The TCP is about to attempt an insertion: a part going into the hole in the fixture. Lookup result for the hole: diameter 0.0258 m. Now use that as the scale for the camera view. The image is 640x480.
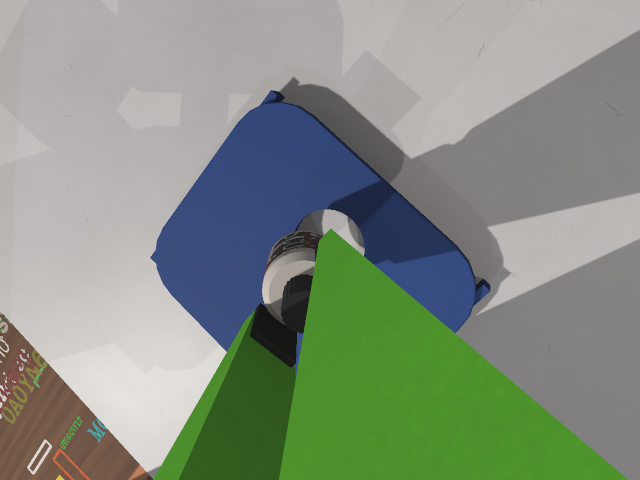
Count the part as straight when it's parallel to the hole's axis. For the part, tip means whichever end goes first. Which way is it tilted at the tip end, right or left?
left
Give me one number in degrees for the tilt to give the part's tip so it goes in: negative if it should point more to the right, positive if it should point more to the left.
-20°
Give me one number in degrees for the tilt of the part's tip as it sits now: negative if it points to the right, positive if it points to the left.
+20°
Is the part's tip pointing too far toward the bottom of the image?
No
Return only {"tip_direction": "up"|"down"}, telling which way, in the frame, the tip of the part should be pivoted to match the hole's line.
{"tip_direction": "down"}
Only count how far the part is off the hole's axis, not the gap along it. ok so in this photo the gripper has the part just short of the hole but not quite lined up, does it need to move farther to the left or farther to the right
farther to the right
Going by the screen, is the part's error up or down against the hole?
The error is down on the screen.
